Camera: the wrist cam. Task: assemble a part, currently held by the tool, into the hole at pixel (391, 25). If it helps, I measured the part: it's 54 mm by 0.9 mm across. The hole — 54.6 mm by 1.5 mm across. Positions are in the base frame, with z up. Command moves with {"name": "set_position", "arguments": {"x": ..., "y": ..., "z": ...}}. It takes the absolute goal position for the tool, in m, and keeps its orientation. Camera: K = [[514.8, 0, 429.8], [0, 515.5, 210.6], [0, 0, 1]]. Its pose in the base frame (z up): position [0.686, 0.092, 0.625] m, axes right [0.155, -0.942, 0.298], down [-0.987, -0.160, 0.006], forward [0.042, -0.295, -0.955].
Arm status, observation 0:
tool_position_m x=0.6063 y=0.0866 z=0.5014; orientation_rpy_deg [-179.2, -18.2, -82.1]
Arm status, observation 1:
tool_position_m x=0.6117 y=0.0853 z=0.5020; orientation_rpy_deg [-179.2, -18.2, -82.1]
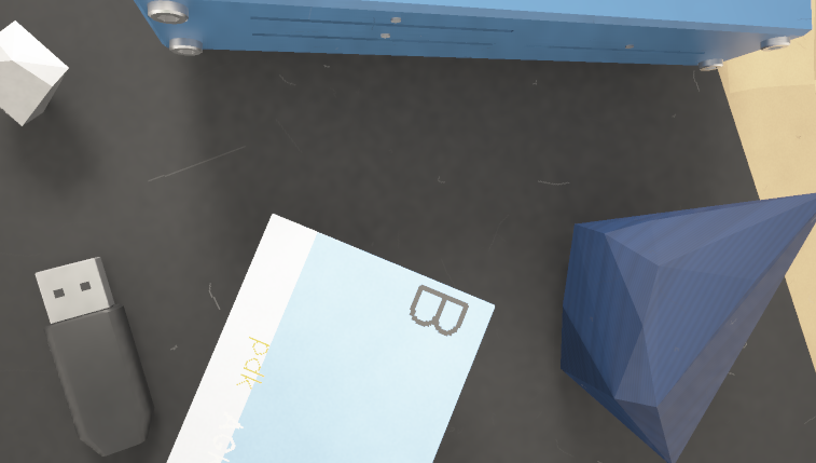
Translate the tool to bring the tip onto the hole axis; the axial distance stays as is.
{"name": "set_position", "arguments": {"x": 0.6122, "y": 0.0831, "z": 0.5125}}
